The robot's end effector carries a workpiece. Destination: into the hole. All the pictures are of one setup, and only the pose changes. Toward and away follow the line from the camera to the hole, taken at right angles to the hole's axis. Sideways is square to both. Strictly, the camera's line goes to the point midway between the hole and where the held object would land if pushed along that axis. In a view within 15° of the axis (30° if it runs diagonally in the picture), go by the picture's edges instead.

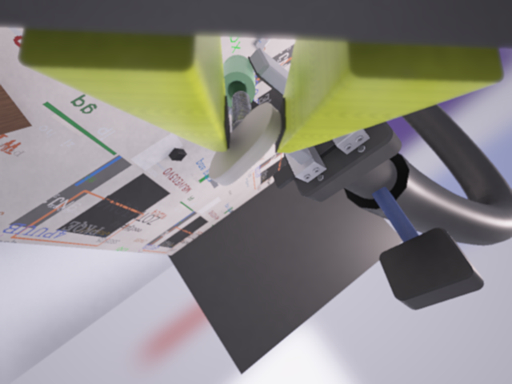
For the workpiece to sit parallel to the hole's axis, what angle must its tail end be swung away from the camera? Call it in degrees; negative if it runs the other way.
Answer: 1.7
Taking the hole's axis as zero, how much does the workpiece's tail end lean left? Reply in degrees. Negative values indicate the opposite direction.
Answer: -1.3
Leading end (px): (241, 100)
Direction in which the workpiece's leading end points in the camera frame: [-0.06, -0.67, 0.74]

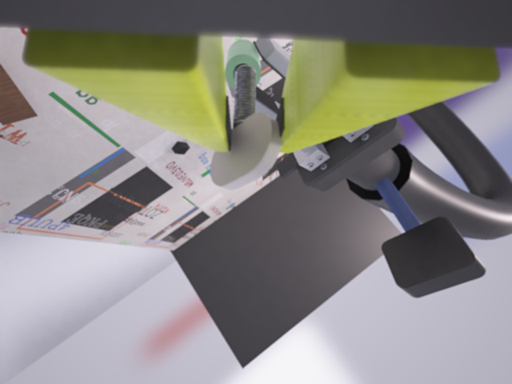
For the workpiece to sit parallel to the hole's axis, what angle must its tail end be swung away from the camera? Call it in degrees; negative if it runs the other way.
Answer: -21.4
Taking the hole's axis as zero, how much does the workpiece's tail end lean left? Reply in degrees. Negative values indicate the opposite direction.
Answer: 1.3
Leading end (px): (245, 73)
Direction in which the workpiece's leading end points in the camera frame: [0.01, -0.91, 0.42]

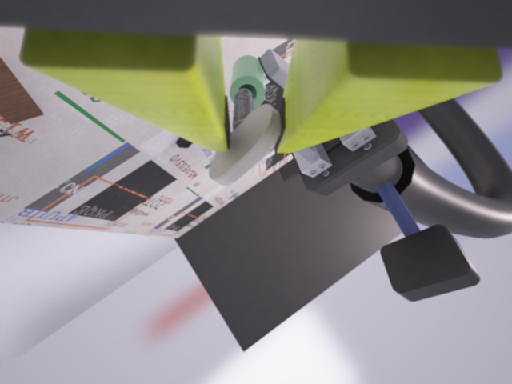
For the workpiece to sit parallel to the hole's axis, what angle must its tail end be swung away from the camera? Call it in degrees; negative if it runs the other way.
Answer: 3.1
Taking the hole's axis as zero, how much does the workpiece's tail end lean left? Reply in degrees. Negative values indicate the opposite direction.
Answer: -0.9
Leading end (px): (243, 97)
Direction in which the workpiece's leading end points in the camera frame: [-0.03, -0.70, 0.72]

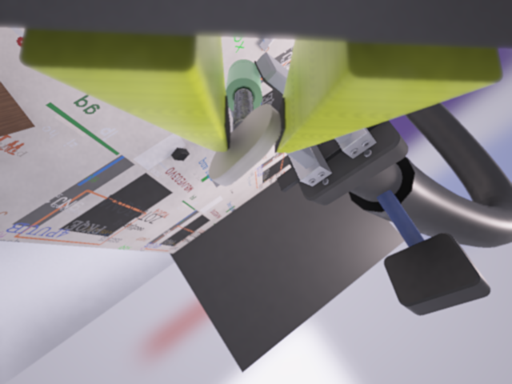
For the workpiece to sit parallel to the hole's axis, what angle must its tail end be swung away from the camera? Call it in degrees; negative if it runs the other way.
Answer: 0.0
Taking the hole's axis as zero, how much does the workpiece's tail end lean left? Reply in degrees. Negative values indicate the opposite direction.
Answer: 0.0
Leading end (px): (243, 97)
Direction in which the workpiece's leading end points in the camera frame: [-0.03, -0.70, 0.72]

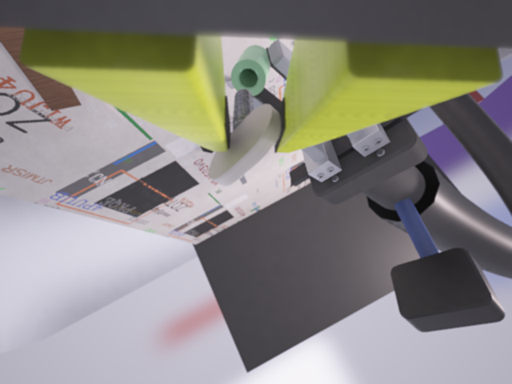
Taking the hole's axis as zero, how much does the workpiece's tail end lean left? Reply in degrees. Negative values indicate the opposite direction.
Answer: -9.3
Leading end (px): (243, 97)
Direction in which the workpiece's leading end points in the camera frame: [-0.03, -0.70, 0.72]

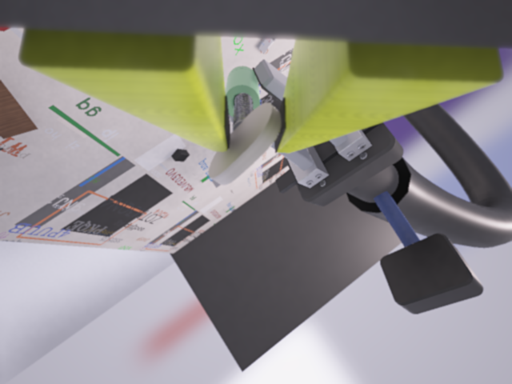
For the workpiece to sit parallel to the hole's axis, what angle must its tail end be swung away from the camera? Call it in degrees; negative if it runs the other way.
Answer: 3.5
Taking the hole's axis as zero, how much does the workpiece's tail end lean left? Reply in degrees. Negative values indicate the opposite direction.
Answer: 0.0
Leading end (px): (243, 101)
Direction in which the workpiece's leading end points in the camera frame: [-0.03, -0.65, 0.76]

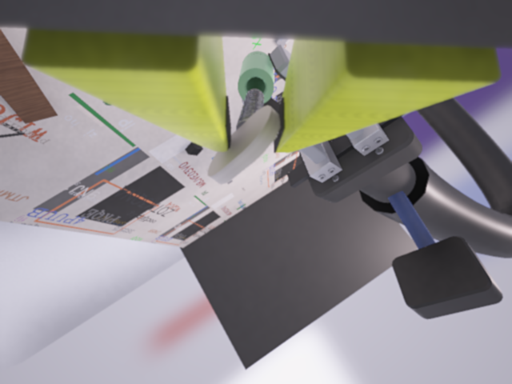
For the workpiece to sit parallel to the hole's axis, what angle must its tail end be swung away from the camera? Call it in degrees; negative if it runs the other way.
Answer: -0.4
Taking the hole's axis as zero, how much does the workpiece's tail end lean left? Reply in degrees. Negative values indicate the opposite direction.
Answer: 4.3
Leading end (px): (255, 97)
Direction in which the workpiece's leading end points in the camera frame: [0.11, -0.69, 0.71]

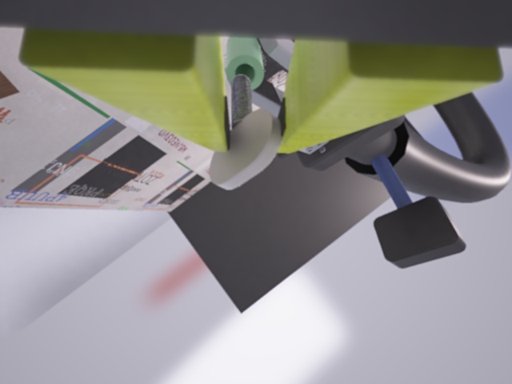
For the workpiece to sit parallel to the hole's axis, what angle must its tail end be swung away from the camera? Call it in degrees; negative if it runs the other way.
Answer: -2.4
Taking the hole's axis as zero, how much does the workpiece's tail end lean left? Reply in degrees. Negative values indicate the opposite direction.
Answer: 0.7
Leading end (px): (241, 82)
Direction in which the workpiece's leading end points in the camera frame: [-0.05, -0.83, 0.55]
